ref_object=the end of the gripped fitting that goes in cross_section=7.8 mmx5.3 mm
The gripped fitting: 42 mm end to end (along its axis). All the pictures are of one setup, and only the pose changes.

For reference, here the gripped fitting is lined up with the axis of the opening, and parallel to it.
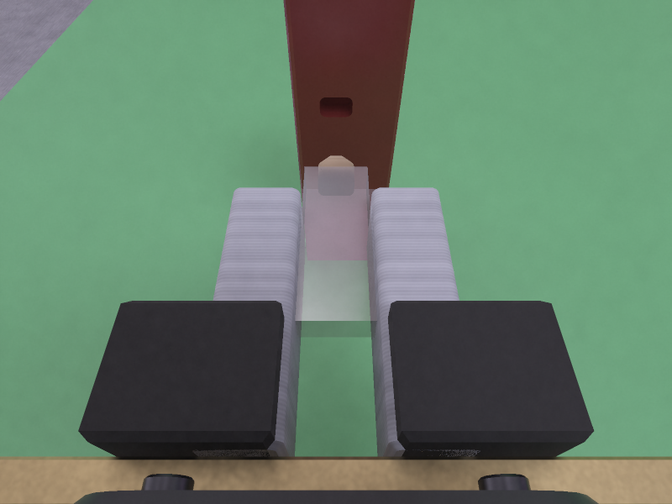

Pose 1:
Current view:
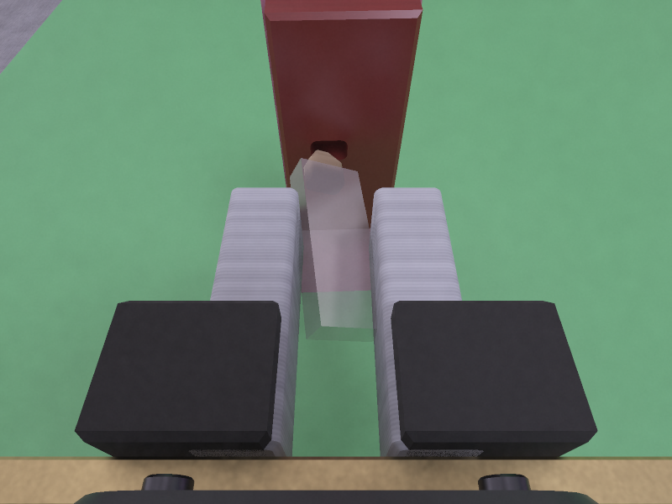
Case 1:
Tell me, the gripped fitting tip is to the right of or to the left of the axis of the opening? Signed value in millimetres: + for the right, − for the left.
-1.8
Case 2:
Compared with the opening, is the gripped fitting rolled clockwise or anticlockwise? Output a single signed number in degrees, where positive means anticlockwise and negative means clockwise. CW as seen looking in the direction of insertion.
-26
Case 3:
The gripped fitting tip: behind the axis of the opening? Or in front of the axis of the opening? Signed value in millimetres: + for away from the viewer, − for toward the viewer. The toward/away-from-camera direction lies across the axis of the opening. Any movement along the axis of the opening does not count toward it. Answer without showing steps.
-0.1
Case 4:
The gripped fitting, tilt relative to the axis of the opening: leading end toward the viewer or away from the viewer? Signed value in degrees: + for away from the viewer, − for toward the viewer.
-4
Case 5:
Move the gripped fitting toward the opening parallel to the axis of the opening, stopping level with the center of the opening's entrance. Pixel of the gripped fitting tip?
(320, 150)

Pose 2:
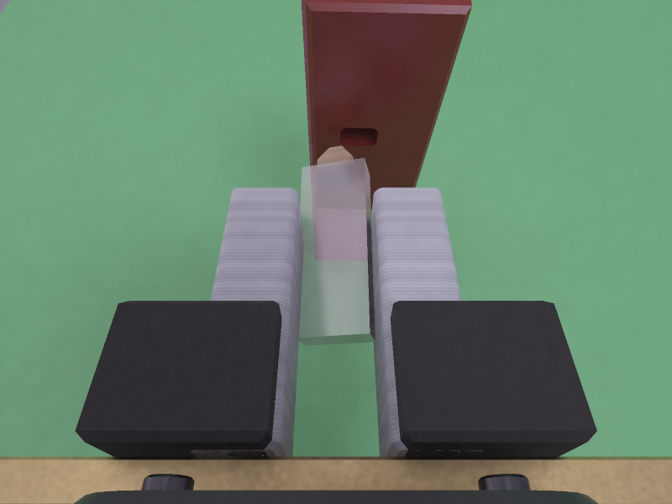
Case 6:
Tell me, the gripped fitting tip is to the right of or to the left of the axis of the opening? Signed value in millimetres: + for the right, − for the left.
-4.9
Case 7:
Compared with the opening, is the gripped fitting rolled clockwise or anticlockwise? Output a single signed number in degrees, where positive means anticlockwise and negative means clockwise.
15
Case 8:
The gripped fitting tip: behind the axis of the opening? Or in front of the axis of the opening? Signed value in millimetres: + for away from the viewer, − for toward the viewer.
0.6
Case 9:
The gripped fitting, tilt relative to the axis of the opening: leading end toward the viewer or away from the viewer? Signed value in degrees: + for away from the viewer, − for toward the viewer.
-2
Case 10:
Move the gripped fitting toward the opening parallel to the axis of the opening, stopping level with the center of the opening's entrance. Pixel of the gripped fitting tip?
(336, 139)

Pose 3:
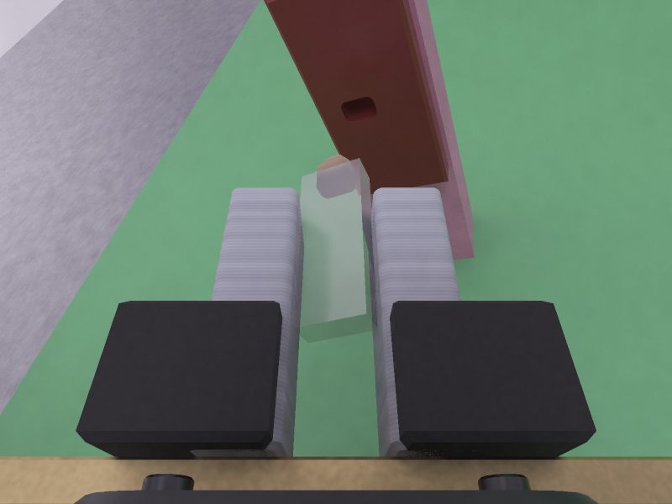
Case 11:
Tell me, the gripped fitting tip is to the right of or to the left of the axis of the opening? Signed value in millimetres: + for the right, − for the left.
-3.2
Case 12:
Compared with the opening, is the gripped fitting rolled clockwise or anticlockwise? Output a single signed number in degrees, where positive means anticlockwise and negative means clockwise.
2
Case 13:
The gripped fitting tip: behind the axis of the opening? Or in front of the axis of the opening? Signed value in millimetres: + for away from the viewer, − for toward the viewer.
2.0
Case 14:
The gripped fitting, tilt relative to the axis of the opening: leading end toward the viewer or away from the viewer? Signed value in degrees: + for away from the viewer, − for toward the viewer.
2
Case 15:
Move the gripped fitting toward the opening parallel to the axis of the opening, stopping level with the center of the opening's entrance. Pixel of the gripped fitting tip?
(345, 113)

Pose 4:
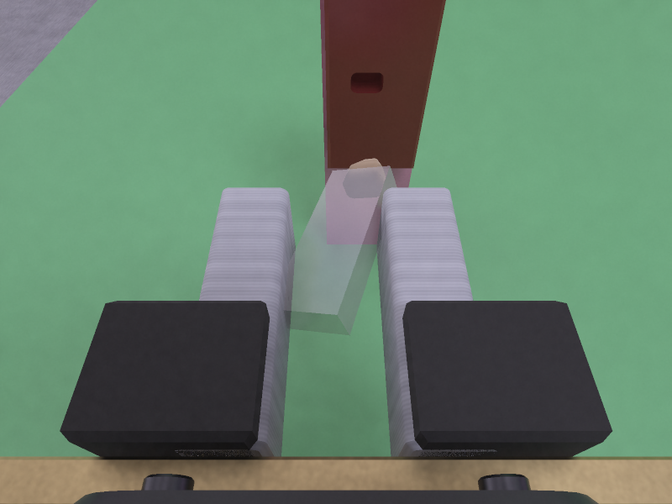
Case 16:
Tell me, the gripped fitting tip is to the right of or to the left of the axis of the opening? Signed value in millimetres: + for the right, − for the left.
-0.3
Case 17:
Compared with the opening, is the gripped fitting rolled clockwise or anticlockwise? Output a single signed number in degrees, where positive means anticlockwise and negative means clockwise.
21
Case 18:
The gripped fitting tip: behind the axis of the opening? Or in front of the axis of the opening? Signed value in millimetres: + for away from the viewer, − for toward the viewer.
3.2
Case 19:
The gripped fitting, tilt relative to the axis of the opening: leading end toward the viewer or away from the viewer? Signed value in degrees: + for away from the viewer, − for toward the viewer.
3
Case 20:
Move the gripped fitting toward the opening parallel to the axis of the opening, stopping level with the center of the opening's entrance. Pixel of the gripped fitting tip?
(366, 94)

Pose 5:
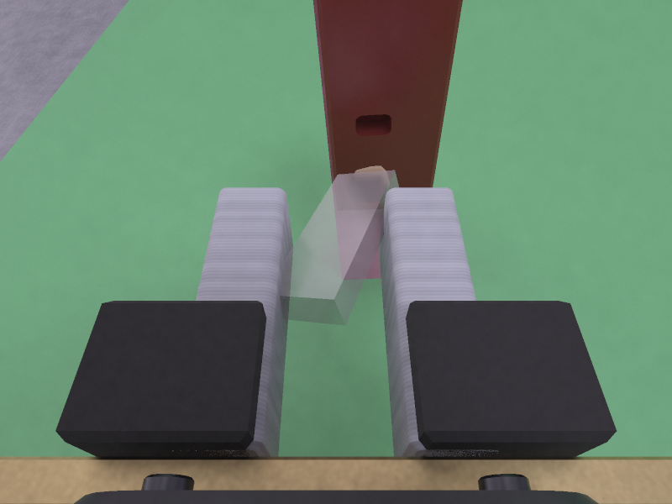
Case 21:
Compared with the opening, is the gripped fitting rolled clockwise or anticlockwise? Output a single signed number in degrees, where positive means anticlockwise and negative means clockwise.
16
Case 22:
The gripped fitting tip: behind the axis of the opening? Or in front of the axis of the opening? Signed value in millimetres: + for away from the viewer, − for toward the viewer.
5.0
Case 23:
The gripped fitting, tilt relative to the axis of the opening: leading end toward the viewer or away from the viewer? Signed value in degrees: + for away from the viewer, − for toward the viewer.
11
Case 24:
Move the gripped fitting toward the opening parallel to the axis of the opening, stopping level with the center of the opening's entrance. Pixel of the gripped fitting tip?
(374, 142)

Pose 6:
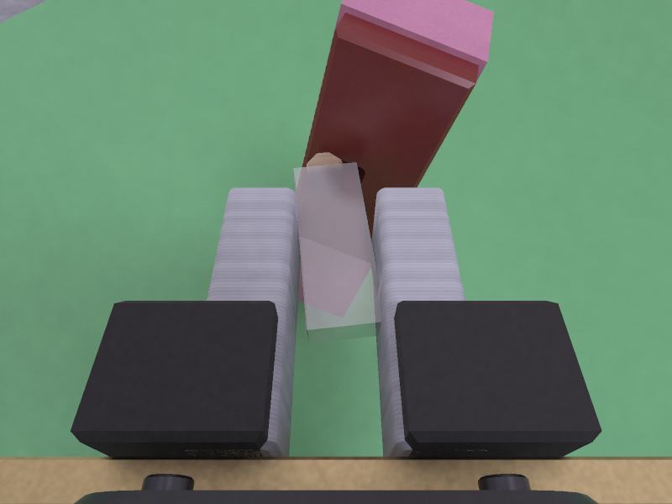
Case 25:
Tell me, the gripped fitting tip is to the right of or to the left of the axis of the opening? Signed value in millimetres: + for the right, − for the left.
-6.3
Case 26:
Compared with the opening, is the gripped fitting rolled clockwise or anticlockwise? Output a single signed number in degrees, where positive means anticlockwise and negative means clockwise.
14
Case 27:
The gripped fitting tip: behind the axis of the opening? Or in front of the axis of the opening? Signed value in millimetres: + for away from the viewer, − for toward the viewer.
-2.6
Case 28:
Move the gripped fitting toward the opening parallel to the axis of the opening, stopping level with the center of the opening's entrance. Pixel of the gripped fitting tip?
(324, 153)

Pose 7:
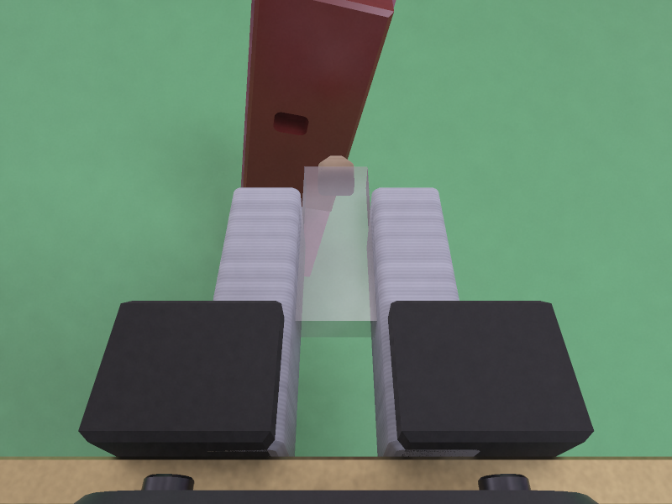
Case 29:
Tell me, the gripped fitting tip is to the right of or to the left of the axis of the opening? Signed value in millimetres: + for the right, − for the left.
11.0
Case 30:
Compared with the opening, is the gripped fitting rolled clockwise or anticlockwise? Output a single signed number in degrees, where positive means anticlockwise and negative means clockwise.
12
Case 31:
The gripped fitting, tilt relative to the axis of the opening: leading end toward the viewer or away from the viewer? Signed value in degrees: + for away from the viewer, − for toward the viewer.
0
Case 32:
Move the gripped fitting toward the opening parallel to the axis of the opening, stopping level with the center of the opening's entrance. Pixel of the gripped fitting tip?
(336, 124)
